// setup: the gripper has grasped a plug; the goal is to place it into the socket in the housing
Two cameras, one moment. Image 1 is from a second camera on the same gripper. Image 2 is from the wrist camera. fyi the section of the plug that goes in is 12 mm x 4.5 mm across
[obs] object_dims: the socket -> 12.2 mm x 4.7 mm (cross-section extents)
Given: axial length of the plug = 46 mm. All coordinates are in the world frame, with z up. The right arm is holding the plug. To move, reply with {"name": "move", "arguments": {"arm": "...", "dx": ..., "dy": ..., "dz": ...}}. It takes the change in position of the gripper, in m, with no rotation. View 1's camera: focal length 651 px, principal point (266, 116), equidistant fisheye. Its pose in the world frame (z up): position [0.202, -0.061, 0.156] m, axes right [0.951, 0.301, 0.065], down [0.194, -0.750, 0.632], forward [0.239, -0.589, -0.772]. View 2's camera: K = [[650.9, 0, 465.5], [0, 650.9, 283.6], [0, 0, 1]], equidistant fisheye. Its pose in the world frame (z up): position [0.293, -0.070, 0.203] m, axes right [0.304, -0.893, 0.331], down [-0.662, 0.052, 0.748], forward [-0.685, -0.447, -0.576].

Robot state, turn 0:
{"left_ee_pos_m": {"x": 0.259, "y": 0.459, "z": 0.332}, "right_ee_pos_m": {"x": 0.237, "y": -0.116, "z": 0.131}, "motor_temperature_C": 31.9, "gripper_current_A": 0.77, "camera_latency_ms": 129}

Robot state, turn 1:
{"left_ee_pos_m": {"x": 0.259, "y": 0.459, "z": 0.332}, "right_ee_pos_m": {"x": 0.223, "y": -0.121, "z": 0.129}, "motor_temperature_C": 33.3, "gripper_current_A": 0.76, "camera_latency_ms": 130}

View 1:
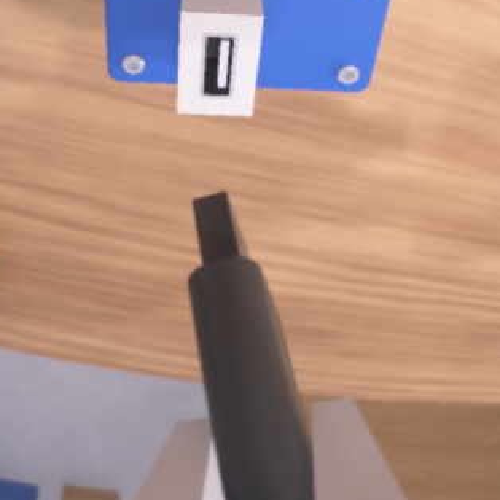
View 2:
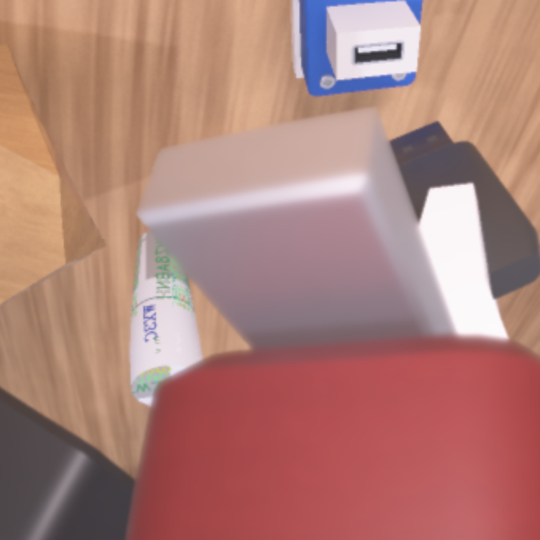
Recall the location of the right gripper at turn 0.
{"x": 0.237, "y": -0.116, "z": 0.131}

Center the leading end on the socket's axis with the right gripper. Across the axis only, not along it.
{"name": "move", "arguments": {"arm": "right", "dx": 0.000, "dy": -0.001, "dz": 0.000}}

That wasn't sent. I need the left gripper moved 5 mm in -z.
{"name": "move", "arguments": {"arm": "left", "dx": 0.000, "dy": 0.000, "dz": -0.005}}
